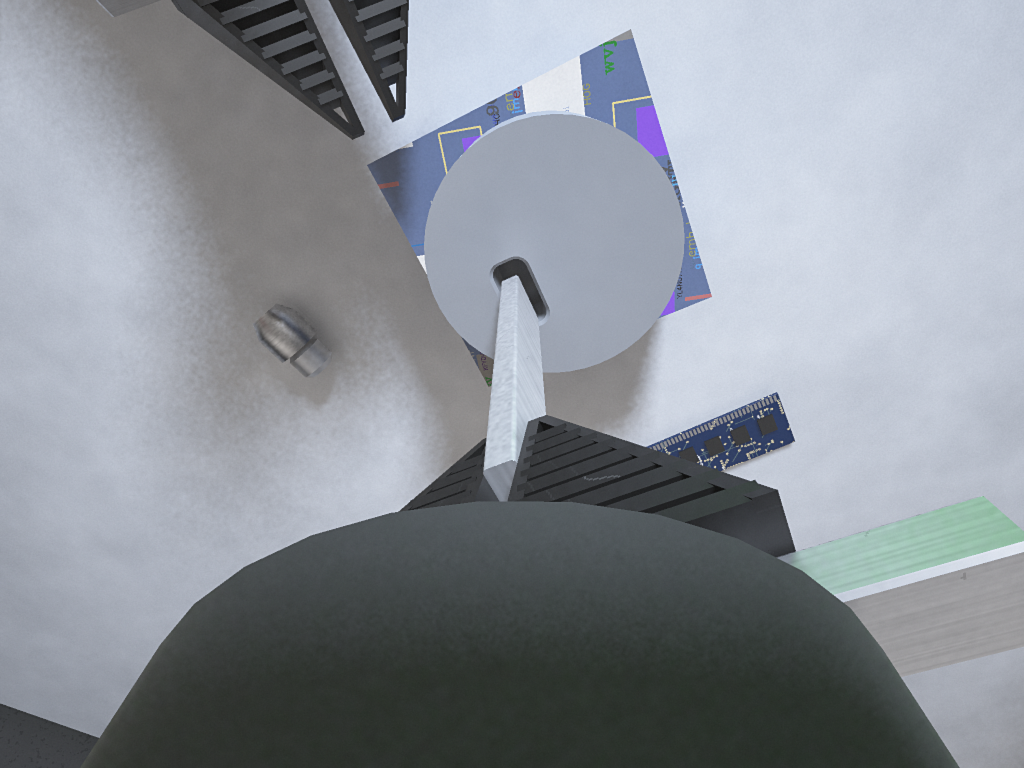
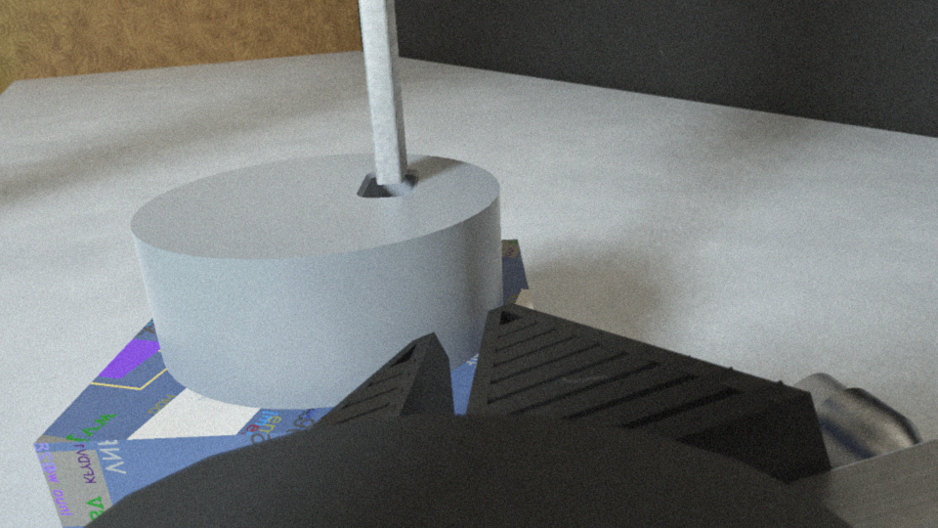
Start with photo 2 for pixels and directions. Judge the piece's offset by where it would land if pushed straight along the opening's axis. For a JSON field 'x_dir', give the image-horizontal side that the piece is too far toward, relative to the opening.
right

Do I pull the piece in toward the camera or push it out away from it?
Pull it in toward the camera, 1.4 mm.

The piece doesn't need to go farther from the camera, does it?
No, it doesn't.

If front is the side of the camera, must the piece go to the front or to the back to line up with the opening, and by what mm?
To the front, 1.4 mm.
